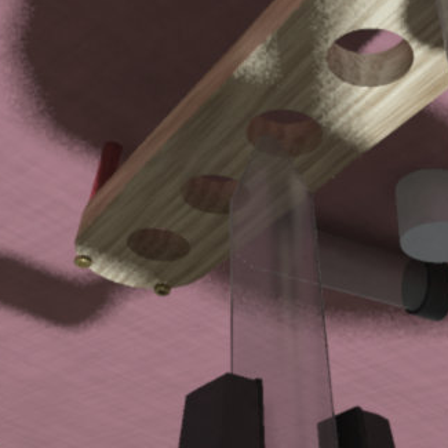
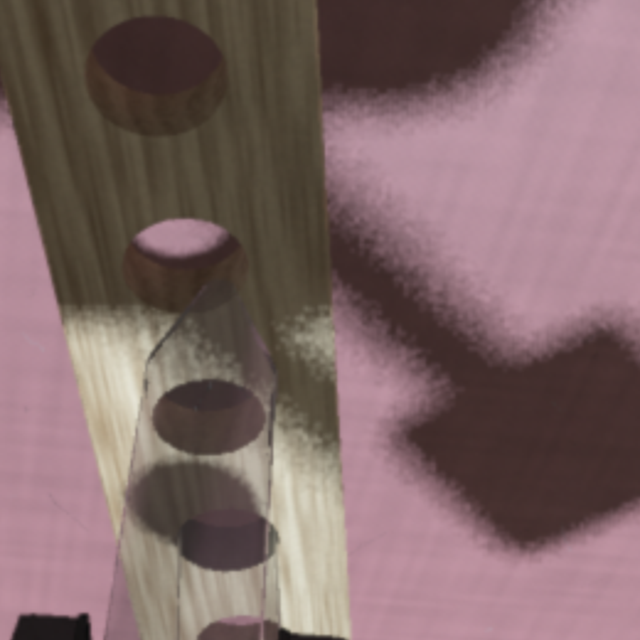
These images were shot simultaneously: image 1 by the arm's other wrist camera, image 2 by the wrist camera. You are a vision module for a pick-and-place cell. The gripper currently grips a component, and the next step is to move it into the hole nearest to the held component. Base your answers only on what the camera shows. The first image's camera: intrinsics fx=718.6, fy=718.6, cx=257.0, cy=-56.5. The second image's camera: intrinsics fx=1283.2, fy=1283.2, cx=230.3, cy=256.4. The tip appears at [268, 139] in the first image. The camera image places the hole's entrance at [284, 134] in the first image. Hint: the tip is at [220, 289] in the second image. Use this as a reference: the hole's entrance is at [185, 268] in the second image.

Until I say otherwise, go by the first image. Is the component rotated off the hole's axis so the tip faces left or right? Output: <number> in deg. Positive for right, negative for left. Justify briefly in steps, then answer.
Tip at [268, 139]
30 mm back along its center line: [277, 311]
If it were straight, that would be at [257, 310]
The difference has a component of 20.0 px right
At about 6.79 px/mm, that's 20.0 / 6.79 = 2.9 mm
Its rear end leans asin(2.9 / 30) = 6° that way, so its tip points left
Answer: -6
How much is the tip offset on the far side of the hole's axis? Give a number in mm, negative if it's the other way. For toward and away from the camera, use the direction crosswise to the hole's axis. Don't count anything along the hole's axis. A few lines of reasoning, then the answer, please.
The first image: tip at [268, 139], hole at [284, 134]
The second image: tip at [220, 289], hole at [185, 268]
Let g be the gap along the axis, d the offset away from the first image's camera, and s the offset to the right in the first image
s ≈ -2.9 mm
In the first image it looks 1.2 mm out along the axis: 0.8 g + 0.59 d + 0.01 s = 1.2
In the second image it looks 2.4 mm out along the axis: 0.66 g - 0.58 d + 0.47 s = 2.4
Solving: g = 3.4 mm, d = -2.6 mm
Answer: -2.6
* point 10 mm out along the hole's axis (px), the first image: [282, 181]
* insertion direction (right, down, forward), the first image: [0.07, -0.62, 0.78]
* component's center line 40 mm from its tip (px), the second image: [186, 609]
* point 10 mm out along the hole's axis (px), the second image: [184, 329]
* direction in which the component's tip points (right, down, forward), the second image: [0.07, -0.69, 0.72]
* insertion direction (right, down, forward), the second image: [-0.02, -0.66, 0.75]
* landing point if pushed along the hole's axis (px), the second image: [219, 269]
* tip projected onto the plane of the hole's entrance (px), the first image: [269, 124]
